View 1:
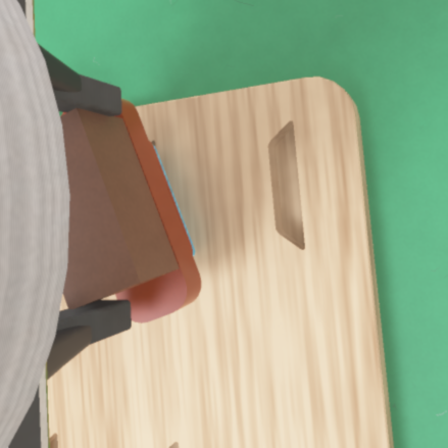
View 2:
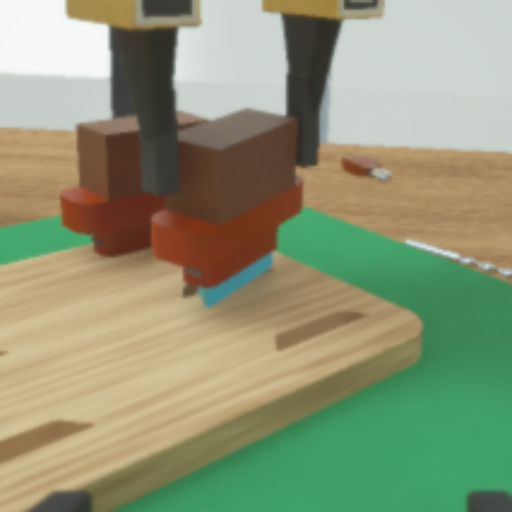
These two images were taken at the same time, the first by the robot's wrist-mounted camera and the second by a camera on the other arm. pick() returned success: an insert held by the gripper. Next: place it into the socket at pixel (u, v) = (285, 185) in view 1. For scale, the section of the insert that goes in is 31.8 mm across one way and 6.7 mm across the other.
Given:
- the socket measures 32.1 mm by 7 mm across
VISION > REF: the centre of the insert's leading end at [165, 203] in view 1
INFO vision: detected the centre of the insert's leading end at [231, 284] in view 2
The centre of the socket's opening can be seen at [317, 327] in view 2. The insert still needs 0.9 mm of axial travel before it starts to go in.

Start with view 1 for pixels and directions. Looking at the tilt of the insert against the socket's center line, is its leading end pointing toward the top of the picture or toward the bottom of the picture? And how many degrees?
Up, 1°

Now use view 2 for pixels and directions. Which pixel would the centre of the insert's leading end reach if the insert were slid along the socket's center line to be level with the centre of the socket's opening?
[231, 286]

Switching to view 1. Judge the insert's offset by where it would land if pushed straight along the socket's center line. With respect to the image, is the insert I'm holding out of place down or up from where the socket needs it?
down

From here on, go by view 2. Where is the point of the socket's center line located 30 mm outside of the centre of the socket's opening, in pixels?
[322, 214]

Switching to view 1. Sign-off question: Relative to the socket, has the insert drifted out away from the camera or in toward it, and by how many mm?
Out away from the camera, 32.6 mm

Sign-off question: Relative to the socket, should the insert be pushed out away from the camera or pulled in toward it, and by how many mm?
In toward the camera, 32.6 mm

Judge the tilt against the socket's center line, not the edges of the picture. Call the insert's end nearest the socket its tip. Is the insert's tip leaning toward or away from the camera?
It's leaning away from the camera.

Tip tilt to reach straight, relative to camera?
3° toward the camera.

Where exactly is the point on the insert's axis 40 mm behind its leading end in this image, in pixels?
[86, 208]

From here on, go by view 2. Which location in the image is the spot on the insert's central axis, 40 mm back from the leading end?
[234, 145]

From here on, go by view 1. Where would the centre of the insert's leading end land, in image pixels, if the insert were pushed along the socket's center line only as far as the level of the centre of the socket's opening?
[166, 203]

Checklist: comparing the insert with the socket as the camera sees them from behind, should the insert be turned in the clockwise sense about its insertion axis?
Yes

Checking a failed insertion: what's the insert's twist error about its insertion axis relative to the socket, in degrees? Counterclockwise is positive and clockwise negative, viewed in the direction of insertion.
17°

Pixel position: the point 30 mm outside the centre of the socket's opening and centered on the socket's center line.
[247, 182]
